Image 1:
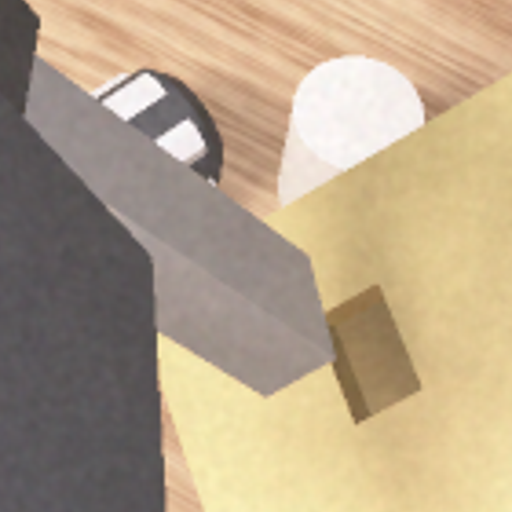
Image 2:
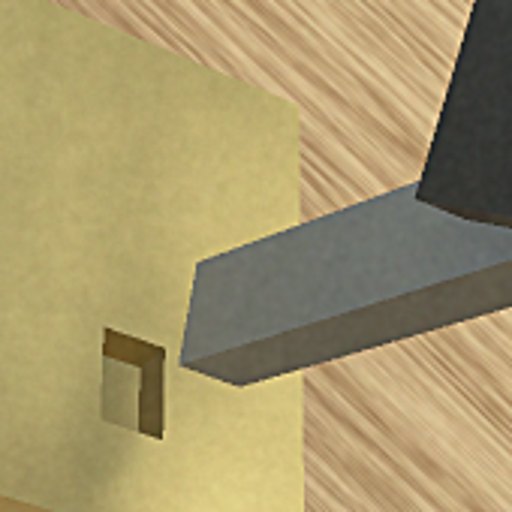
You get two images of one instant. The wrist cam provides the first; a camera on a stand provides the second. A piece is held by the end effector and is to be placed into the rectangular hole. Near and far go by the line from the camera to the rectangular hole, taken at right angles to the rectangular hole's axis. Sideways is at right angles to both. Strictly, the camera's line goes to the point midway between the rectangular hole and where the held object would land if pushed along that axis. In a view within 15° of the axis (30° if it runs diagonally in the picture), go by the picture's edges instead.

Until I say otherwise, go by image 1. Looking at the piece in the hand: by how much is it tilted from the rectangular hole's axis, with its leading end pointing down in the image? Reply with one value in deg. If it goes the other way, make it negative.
11
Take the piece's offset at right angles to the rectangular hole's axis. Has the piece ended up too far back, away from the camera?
Yes
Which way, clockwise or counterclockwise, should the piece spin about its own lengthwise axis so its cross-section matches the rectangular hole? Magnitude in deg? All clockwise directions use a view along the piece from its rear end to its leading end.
0°
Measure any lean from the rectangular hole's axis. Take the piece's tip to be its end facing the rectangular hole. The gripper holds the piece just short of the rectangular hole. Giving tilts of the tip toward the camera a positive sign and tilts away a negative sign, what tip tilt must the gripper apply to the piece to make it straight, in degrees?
-11°
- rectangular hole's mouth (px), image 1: (366, 353)
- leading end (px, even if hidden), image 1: (290, 327)
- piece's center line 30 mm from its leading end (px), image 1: (141, 226)
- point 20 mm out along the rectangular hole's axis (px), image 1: (298, 332)
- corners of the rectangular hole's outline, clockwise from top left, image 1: (313, 319), (378, 282), (423, 388), (355, 425)
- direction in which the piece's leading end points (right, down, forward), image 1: [0.55, 0.50, 0.67]
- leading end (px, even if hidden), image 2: (215, 325)
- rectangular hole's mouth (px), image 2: (133, 383)
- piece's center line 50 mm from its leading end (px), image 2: (435, 252)
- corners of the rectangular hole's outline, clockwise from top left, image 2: (103, 326), (165, 347), (163, 440), (100, 419)
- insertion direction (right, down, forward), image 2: [-0.60, 0.46, 0.66]
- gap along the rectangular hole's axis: 2.09 cm
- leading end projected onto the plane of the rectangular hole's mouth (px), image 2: (135, 388)
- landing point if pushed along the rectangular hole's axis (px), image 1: (362, 349)
